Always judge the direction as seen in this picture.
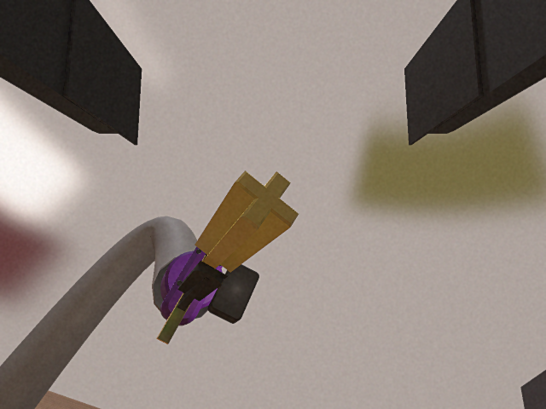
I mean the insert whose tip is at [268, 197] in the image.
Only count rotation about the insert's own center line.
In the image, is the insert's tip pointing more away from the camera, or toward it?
toward
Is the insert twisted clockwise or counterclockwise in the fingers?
clockwise
